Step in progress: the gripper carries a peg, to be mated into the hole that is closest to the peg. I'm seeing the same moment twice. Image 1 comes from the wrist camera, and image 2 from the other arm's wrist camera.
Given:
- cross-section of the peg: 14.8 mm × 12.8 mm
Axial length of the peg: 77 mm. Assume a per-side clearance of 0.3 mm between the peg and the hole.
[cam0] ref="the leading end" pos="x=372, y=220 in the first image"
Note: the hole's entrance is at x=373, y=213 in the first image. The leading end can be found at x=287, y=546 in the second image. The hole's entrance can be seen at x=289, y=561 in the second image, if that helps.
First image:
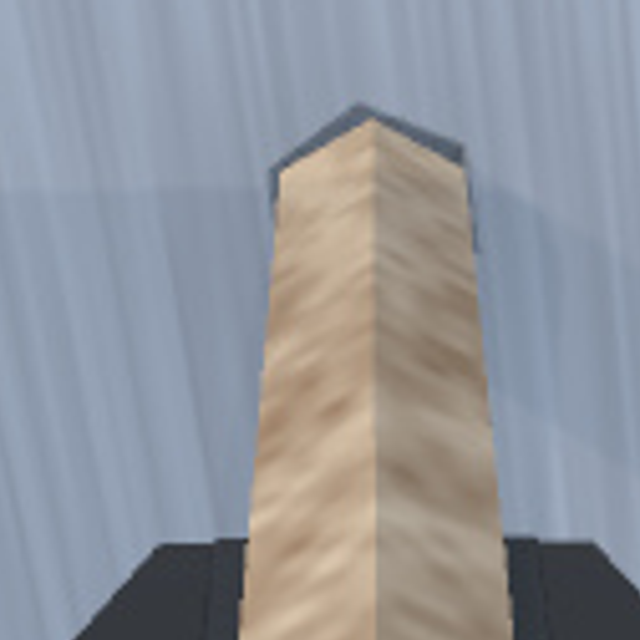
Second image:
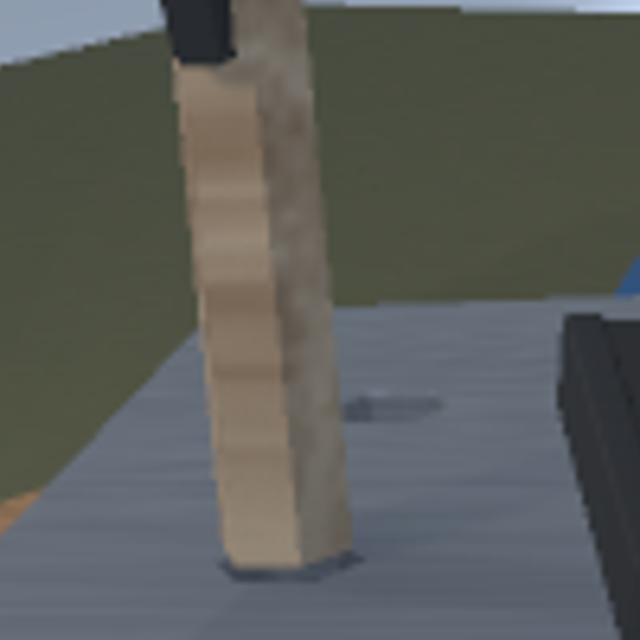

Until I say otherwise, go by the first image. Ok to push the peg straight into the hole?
Not yet. Turn the peg 7° counterclockwise, as seen from its tail end. Then guide it straight in.
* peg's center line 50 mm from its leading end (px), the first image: x=375, y=548
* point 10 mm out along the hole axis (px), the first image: x=373, y=264
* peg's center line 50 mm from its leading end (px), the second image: x=242, y=83
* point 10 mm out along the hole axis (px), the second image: x=280, y=471
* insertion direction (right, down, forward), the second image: [0.11, 0.97, 0.23]
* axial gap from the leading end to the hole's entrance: 1.6 mm
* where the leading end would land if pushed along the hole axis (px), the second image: x=288, y=561
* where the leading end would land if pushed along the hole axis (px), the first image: x=372, y=212

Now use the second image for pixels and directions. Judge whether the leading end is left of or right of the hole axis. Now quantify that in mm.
left, 0.1 mm
